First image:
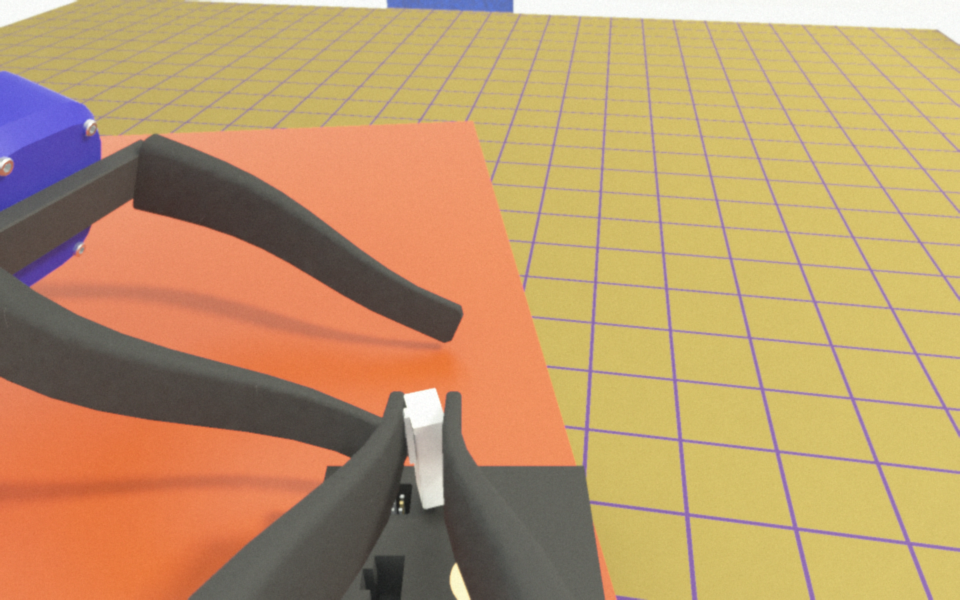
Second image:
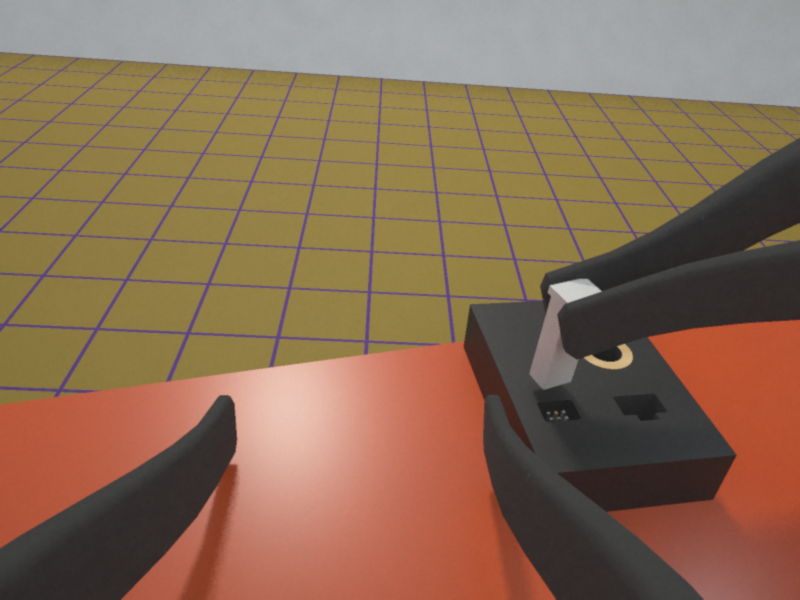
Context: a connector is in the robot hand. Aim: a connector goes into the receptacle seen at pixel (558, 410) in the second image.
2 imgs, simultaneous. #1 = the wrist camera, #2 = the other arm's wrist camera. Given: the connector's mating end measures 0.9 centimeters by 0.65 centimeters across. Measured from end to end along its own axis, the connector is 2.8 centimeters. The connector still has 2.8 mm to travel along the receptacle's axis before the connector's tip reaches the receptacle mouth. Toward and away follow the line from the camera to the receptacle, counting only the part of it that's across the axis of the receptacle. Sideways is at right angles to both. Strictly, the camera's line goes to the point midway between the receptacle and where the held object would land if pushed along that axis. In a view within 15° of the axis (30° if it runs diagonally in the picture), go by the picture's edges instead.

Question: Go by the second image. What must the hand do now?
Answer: Turn the connector 15° clockwise, as seen from its back end. Shift the connector 4 mm right and 8 mm to the near side. Then push it straight in.
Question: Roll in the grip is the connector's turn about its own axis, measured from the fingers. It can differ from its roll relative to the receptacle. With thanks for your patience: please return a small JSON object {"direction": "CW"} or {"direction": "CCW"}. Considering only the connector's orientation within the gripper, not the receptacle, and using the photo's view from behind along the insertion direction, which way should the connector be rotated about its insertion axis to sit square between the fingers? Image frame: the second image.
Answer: {"direction": "CW"}
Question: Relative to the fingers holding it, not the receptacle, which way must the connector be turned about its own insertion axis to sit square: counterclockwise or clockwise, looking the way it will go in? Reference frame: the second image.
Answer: Clockwise
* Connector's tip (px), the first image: (433, 491)
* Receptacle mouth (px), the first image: (396, 498)
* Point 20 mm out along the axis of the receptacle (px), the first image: (390, 439)
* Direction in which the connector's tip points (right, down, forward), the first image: [0.03, 0.81, 0.58]
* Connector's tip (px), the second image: (550, 378)
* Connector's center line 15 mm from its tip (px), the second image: (564, 332)
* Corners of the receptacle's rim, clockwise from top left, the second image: (535, 402), (571, 399), (582, 419), (545, 422)
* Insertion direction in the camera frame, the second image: [-0.07, 0.81, 0.58]
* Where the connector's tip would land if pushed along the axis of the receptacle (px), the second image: (547, 386)
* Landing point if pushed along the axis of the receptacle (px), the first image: (433, 499)
